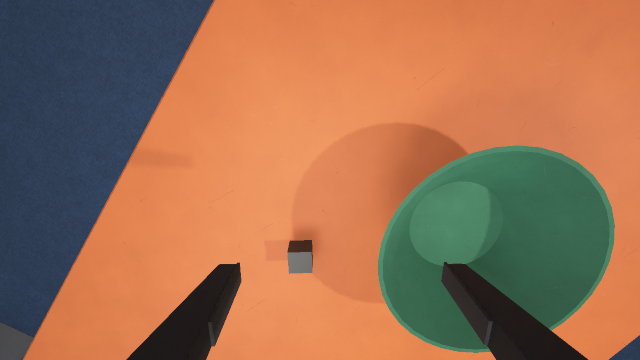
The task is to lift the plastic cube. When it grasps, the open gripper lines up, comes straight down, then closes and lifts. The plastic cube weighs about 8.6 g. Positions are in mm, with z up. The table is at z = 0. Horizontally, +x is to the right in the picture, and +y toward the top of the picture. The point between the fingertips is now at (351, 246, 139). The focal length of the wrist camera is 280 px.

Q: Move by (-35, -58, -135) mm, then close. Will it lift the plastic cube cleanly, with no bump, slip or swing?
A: No.

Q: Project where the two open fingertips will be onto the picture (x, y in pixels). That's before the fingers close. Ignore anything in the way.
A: (246, 239) and (334, 239)
